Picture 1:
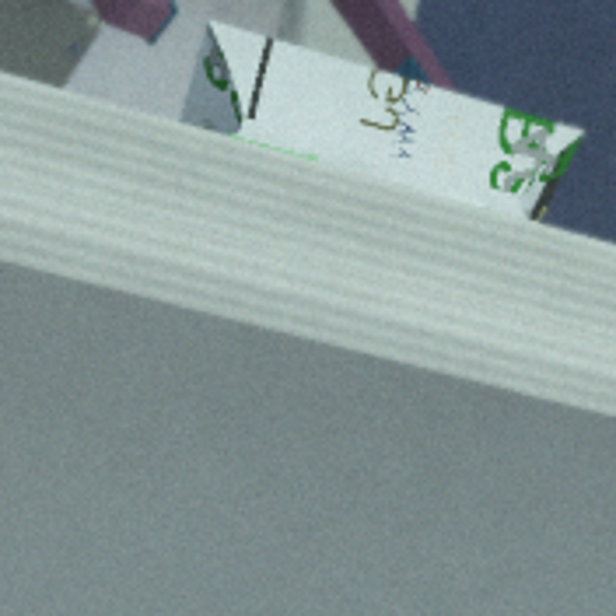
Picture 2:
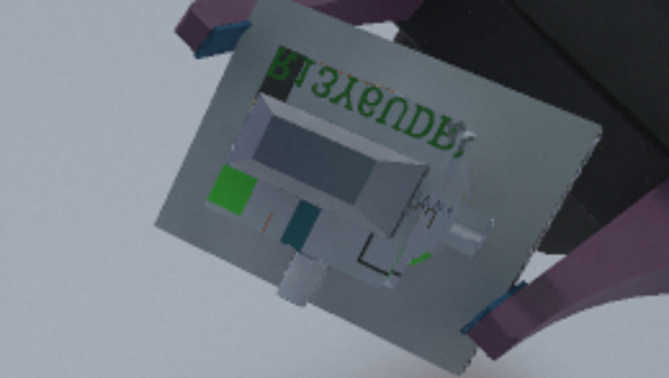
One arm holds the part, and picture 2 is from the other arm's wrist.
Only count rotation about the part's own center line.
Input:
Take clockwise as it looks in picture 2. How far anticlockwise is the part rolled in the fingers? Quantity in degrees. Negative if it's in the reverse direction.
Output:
20
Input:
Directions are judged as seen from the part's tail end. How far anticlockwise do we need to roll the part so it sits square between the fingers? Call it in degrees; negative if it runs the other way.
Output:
20
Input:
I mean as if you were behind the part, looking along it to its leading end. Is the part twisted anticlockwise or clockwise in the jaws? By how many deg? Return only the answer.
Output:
20° clockwise
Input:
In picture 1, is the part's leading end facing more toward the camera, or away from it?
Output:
away
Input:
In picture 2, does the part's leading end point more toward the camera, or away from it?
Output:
toward
